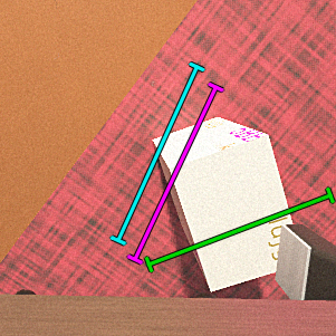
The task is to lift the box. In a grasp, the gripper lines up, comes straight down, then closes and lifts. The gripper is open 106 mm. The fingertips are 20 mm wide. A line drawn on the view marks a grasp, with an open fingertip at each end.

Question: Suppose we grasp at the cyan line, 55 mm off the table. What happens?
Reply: A finger catches its edge, and pushes it aside.
